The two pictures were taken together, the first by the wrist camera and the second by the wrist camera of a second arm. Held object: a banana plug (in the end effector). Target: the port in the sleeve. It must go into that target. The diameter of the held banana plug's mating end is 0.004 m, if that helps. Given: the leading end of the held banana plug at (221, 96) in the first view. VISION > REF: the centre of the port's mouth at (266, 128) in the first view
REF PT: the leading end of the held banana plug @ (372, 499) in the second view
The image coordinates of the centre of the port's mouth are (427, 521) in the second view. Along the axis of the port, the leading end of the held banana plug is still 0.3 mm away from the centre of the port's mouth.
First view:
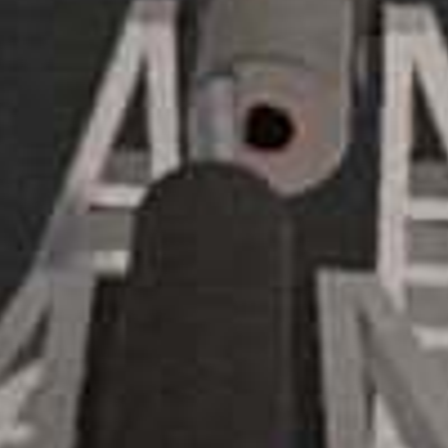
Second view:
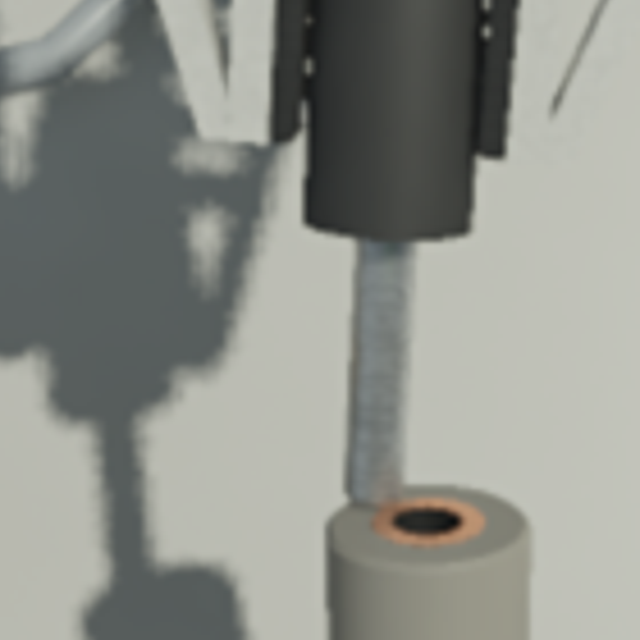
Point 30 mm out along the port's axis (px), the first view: (233, 404)
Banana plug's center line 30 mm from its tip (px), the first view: (203, 346)
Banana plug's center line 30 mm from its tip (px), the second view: (397, 33)
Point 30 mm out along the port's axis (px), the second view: (425, 44)
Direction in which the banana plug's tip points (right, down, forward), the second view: [-0.06, 0.99, 0.16]
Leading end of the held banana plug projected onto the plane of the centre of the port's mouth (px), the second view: (372, 503)
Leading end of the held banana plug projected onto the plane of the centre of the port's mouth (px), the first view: (221, 94)

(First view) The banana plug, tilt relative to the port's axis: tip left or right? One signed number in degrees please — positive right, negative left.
-3

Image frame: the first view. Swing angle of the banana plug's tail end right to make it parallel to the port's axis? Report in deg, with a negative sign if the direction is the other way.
-3

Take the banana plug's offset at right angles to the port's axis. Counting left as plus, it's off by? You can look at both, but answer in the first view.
4.0 mm

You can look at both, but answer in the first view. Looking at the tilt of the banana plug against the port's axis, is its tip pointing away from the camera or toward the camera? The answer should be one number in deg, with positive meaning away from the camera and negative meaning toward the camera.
3

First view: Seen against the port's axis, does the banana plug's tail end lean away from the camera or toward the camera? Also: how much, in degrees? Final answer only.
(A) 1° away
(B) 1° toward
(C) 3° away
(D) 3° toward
D

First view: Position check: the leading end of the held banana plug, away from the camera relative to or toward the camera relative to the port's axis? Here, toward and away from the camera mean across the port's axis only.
Toward

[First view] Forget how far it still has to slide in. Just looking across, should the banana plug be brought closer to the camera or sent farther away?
farther away
